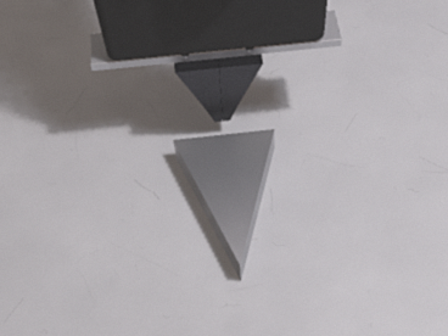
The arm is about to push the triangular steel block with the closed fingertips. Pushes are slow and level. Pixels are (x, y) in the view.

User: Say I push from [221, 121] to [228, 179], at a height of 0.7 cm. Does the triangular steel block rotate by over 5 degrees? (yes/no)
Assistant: no
